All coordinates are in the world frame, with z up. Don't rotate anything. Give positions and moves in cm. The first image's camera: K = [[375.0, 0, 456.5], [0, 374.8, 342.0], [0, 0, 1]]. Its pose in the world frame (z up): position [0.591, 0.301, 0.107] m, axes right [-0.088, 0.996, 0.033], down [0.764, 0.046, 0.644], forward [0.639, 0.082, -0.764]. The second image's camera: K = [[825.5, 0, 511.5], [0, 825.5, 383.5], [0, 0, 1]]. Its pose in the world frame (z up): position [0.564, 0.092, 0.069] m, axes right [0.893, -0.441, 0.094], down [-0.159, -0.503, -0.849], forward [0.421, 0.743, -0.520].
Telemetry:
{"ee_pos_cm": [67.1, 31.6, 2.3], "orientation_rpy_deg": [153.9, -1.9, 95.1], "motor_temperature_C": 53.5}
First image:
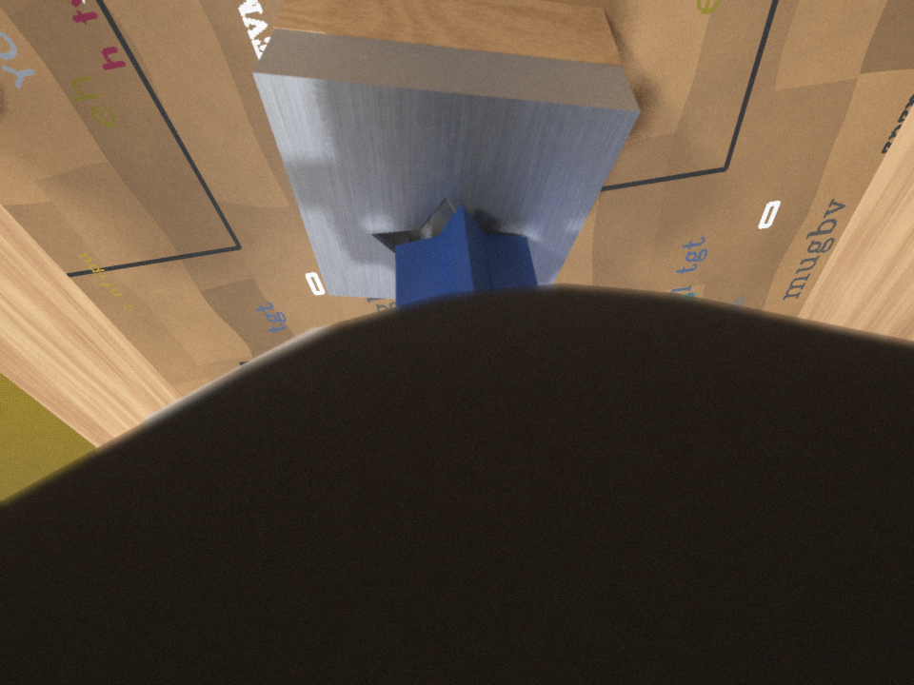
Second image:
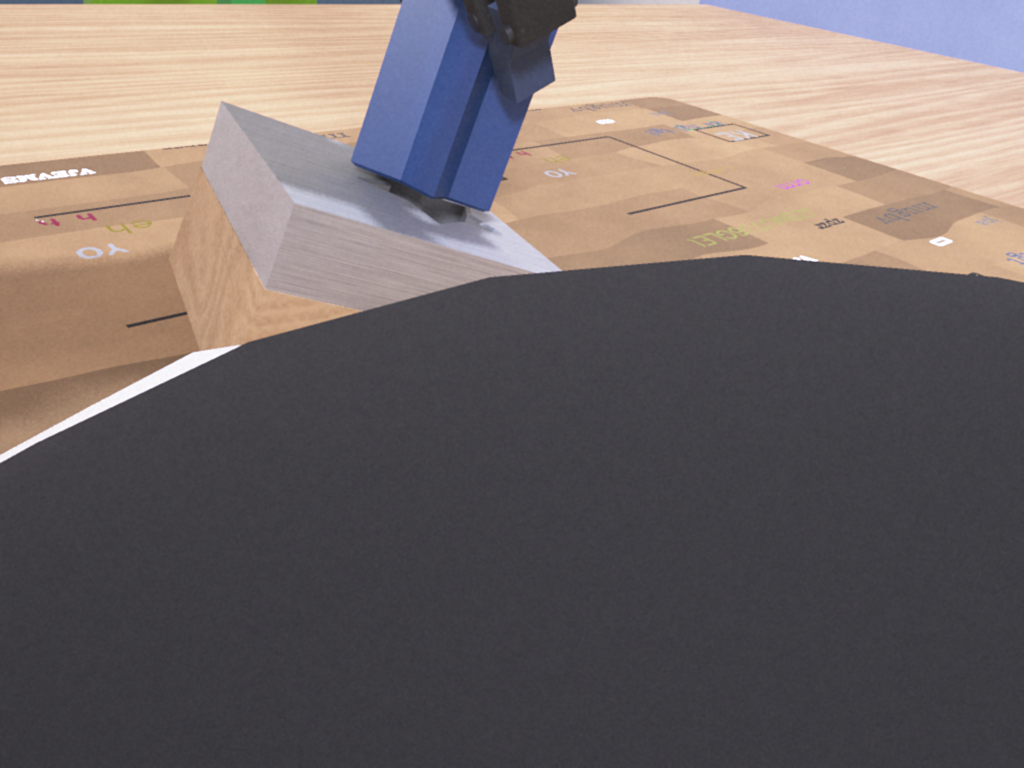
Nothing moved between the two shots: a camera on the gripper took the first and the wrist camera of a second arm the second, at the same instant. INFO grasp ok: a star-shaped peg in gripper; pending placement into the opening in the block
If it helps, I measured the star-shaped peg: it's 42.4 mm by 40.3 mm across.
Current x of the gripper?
67.1
